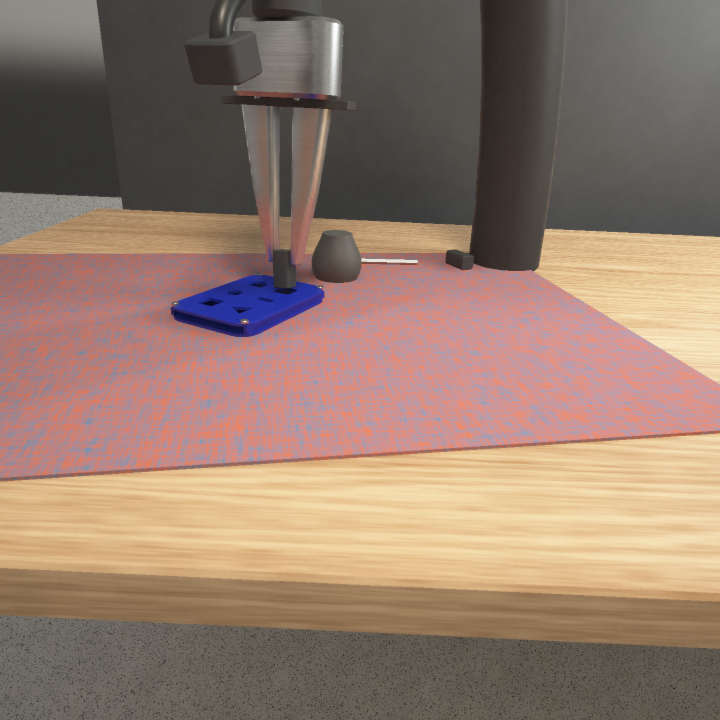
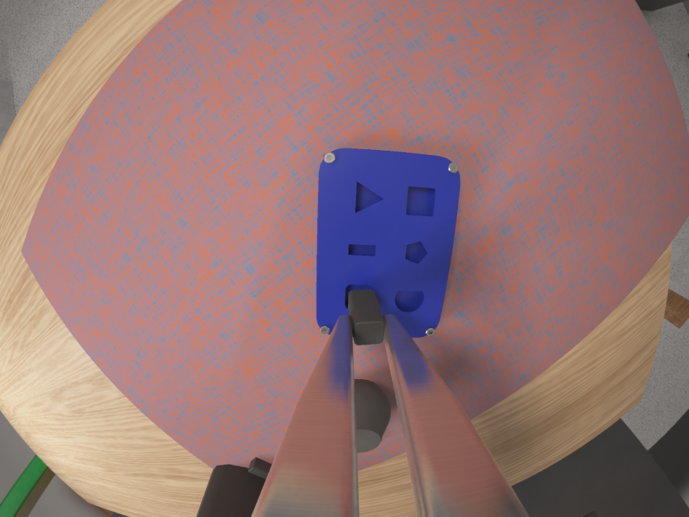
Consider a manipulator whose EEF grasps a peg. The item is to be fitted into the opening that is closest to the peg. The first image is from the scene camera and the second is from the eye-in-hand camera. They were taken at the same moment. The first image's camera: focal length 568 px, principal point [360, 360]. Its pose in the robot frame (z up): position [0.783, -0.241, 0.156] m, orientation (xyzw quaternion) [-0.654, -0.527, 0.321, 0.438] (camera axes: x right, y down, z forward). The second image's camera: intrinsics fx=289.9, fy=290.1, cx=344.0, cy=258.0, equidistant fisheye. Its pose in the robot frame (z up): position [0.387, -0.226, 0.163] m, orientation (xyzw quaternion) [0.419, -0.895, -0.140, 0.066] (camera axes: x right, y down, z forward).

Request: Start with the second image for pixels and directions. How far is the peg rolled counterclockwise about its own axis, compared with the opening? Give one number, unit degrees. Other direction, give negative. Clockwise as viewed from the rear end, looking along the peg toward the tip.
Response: 3

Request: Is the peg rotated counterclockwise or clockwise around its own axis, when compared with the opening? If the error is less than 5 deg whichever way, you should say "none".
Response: none

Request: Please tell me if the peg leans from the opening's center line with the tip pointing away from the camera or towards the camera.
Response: towards

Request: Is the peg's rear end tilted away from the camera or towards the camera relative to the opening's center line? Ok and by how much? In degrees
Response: away, 8 deg

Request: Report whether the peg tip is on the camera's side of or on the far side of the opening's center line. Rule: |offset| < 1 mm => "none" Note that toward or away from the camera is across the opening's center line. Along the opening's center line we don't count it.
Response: none

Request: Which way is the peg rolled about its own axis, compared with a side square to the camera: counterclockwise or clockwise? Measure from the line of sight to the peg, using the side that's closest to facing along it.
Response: clockwise

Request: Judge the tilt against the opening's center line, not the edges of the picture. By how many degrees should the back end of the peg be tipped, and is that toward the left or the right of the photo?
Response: 4°, toward the left.

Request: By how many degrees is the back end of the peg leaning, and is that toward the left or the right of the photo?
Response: 4°, toward the right.
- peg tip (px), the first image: [284, 287]
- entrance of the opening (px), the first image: [285, 290]
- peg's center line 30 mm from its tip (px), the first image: [284, 250]
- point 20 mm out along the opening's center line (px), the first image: [285, 267]
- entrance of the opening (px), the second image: [358, 297]
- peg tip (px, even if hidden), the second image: [361, 300]
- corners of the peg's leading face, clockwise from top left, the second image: [349, 290], [373, 289], [372, 309], [349, 310]
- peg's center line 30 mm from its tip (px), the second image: [369, 333]
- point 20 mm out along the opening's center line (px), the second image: [360, 314]
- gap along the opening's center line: 2.9 mm
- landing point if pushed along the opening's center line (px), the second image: [360, 298]
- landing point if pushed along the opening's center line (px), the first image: [284, 290]

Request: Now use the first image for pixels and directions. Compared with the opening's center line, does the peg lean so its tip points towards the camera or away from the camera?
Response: towards

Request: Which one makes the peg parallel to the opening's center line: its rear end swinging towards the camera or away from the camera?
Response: towards

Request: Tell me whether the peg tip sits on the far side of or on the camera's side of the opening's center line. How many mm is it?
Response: far side, 0.9 mm
